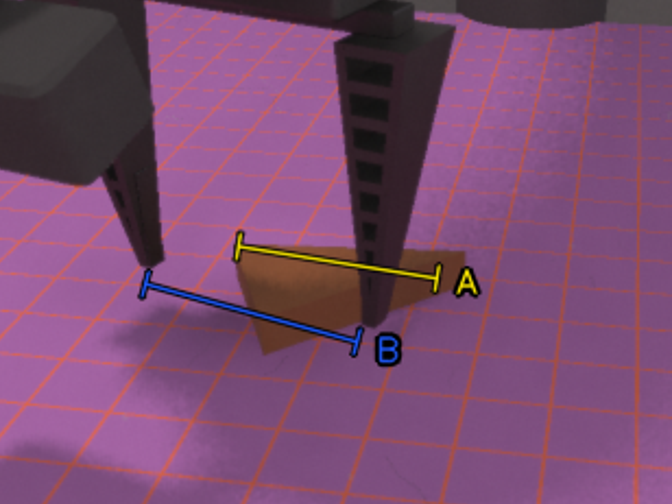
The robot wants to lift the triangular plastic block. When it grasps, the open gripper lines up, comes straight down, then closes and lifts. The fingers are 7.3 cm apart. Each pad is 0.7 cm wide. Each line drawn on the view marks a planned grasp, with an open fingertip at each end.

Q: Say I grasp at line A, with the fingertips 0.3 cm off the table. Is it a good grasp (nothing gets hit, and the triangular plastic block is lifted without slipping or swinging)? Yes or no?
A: No
